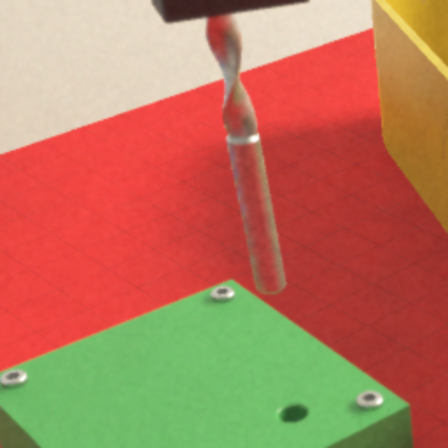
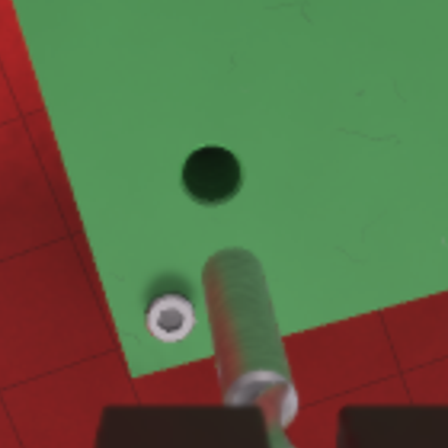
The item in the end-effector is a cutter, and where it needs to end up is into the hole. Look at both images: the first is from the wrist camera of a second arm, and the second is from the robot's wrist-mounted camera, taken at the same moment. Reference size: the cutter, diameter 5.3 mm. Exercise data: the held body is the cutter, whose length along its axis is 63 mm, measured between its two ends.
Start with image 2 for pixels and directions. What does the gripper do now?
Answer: It's lined up and straight, so slide it straight in.
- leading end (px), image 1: (271, 287)
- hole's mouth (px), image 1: (292, 412)
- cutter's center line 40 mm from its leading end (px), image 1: (228, 63)
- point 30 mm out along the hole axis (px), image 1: (269, 275)
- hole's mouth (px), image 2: (211, 174)
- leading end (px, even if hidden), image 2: (232, 274)
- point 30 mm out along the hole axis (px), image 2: (234, 285)
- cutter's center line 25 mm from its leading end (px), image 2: (257, 388)
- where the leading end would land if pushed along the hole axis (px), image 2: (211, 174)
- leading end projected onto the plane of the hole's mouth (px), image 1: (292, 412)
